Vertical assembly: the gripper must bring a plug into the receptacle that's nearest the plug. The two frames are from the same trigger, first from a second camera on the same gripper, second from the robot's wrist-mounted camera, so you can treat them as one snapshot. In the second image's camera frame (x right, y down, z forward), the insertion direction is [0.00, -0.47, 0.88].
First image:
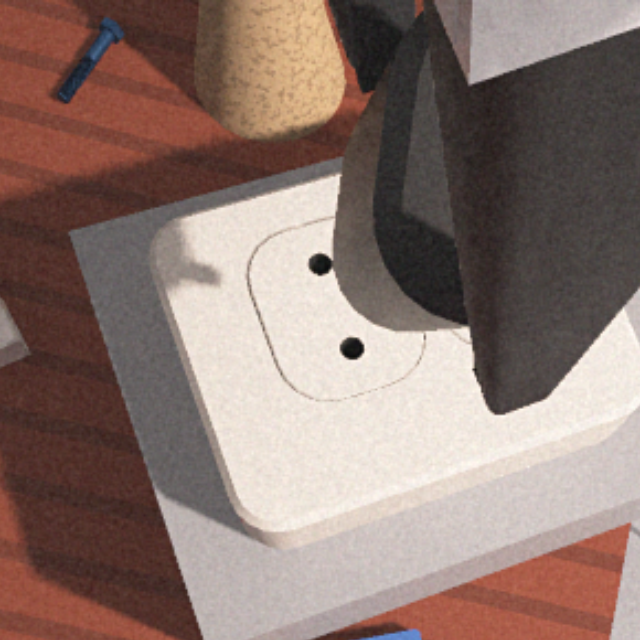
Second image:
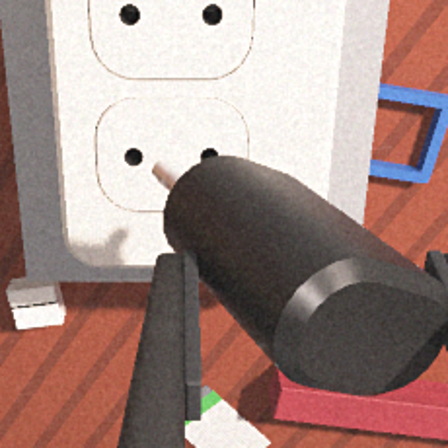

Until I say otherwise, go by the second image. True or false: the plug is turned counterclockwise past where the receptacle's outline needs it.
False
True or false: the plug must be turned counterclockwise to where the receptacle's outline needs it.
True
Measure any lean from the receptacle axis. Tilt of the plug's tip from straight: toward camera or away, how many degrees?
Toward, 2°
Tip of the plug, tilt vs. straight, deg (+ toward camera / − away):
2°
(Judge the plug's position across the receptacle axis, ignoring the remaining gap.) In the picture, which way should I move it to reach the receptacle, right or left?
left
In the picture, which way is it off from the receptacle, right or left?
right
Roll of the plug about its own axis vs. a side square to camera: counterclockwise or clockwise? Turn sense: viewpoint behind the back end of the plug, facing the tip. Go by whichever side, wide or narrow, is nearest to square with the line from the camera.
Counterclockwise
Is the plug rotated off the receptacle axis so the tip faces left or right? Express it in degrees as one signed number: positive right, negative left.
-23
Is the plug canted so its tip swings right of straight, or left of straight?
Left
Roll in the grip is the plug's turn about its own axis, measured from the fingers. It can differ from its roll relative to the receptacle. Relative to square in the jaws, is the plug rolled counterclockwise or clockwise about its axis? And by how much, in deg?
Clockwise, 26°
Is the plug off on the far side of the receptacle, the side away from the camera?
No
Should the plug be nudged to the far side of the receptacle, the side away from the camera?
Yes
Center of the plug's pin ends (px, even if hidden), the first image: (391, 232)
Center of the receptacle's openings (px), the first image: (336, 305)
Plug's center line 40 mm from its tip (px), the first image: (444, 192)
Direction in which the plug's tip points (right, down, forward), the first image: [-0.22, -0.18, 0.96]
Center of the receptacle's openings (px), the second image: (171, 157)
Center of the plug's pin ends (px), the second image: (199, 181)
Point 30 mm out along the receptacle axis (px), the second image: (170, 206)
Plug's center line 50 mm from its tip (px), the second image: (330, 298)
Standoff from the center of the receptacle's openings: 3.5 cm
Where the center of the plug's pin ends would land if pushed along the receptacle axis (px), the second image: (196, 127)
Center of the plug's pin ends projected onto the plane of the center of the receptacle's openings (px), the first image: (383, 321)
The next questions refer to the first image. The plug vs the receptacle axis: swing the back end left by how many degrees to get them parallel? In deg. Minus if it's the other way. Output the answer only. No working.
7
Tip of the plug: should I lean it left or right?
Right.
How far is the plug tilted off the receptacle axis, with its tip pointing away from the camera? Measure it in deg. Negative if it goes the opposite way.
22
